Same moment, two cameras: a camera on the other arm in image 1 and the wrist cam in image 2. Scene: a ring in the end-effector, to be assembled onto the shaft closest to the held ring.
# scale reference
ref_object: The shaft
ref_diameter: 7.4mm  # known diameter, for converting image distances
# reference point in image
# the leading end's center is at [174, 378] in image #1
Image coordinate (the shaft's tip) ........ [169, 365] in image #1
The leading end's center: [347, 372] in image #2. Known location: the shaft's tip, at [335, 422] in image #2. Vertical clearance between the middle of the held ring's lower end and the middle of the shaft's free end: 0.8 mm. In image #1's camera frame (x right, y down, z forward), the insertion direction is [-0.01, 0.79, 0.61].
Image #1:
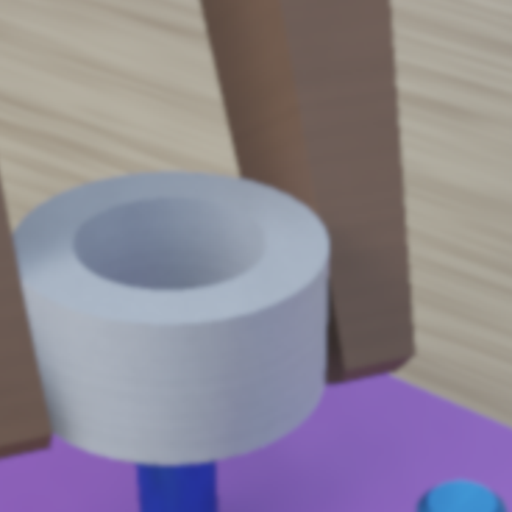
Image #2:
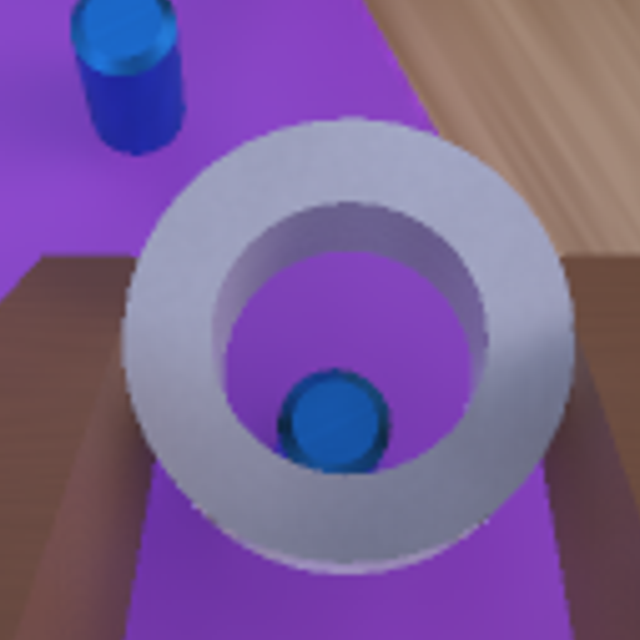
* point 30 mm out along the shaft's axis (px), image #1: [150, 47]
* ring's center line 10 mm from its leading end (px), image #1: [171, 277]
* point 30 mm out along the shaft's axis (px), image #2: [361, 323]
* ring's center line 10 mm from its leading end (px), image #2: [348, 346]
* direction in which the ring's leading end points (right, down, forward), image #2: [-0.01, 0.27, 0.96]
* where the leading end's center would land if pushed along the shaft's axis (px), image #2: [347, 374]
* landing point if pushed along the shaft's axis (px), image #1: [174, 386]

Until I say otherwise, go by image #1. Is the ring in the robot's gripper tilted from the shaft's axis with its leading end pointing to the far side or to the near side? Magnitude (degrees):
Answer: near side, 2.7°

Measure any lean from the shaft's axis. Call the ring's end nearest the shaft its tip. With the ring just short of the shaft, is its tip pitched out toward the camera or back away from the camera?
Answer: Out toward the camera

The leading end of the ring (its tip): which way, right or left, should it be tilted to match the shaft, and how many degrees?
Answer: Right, 1.5°

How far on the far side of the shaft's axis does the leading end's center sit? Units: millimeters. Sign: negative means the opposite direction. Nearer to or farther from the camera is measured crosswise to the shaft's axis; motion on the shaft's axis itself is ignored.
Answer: -3.2

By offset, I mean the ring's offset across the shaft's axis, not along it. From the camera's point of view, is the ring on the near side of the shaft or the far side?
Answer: The near side.

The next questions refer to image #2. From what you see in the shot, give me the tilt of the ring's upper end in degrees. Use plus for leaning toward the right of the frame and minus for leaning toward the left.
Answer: -2.3°

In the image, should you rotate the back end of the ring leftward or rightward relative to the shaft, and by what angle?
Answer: Rightward, 2.3°

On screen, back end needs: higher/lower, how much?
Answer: Higher, 2.0°
